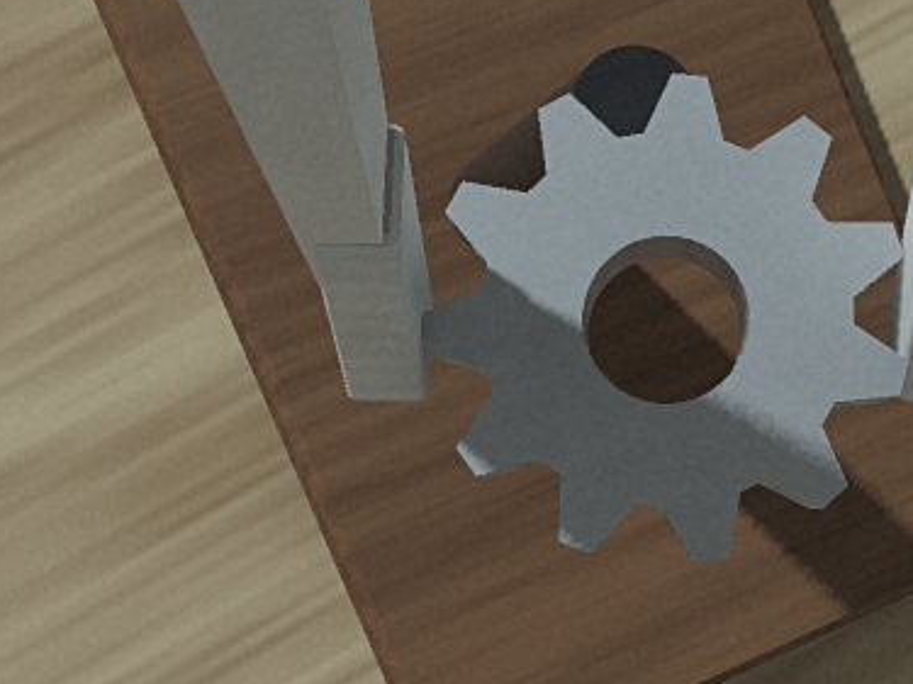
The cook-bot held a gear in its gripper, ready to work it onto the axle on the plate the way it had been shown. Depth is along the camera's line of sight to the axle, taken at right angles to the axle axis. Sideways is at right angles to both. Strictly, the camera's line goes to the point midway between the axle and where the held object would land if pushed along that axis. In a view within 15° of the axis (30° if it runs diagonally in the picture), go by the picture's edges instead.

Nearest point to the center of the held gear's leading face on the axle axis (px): (665, 94)
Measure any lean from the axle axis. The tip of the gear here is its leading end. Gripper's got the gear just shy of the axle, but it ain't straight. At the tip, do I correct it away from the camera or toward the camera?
Toward
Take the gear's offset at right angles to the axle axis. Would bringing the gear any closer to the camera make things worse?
Yes
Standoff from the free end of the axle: 7.4 mm
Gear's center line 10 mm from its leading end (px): (665, 324)
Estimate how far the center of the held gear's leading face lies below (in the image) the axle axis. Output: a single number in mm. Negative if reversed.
+14.2
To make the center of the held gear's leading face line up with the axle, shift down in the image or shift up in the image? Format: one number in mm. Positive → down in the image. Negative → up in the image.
-14.2
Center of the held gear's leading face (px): (664, 334)
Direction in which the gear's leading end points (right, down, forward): [0.00, -0.01, 1.00]
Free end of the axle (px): (637, 113)
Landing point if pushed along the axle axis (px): (636, 342)
